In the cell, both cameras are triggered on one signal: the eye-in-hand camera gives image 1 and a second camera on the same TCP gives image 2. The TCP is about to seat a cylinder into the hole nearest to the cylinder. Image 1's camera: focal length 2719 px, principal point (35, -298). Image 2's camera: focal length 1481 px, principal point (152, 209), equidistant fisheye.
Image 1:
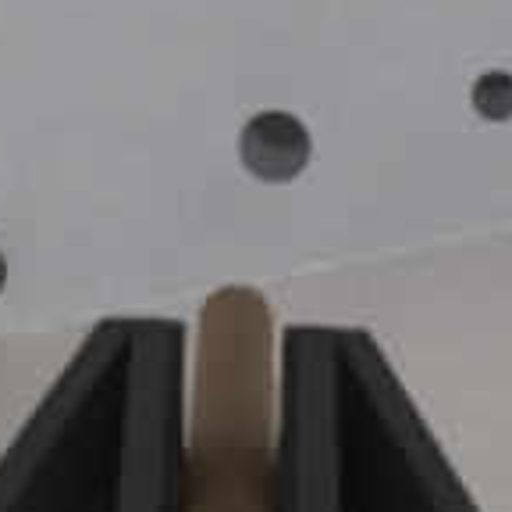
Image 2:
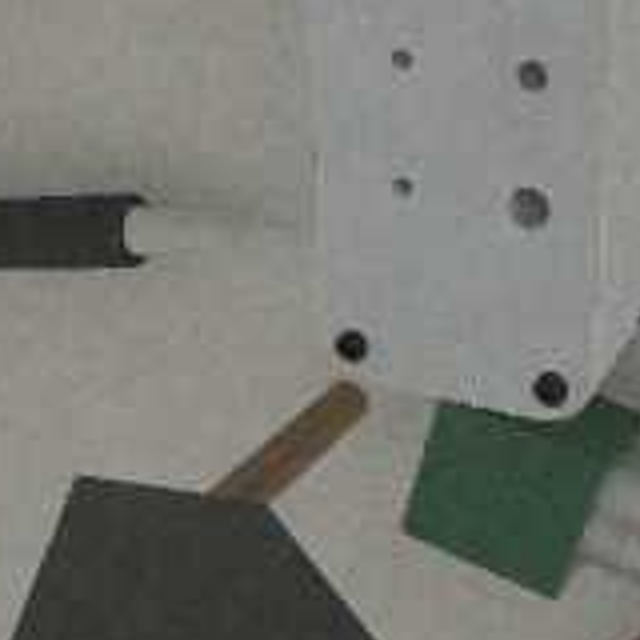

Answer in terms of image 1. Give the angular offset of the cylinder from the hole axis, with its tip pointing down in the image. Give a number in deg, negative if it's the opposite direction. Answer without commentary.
2
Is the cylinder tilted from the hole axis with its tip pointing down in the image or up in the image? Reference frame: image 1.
Down
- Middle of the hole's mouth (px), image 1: (274, 146)
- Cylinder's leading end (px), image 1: (235, 320)
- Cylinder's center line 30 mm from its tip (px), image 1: (230, 468)
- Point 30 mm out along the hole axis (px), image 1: (247, 235)
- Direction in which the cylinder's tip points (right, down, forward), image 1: [0.08, 0.00, 1.00]
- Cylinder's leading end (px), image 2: (350, 399)
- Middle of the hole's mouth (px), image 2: (528, 208)
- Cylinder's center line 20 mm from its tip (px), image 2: (244, 493)
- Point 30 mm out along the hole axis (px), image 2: (435, 311)
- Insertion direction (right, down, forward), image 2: [0.54, -0.37, 0.76]
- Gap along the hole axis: 51.4 mm
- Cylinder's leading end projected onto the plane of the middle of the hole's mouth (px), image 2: (530, 203)
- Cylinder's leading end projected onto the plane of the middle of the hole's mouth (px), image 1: (284, 147)
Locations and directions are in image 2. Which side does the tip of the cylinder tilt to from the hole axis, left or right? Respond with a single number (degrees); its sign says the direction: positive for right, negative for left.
1
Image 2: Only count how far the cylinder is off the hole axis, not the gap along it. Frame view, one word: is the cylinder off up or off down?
up
